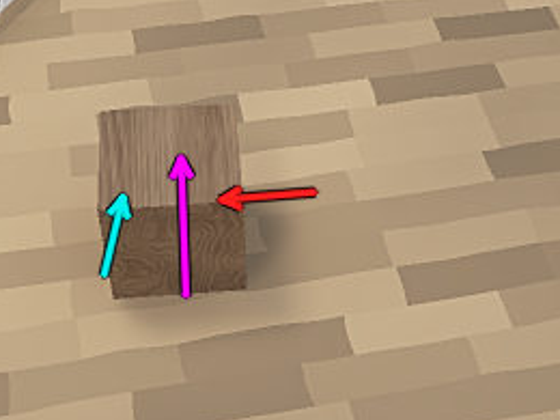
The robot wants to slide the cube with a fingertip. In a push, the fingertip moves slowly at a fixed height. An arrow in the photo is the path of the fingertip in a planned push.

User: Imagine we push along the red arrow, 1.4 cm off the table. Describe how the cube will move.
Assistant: It slides, and turns counterclockwise by about 20° (seen from above).
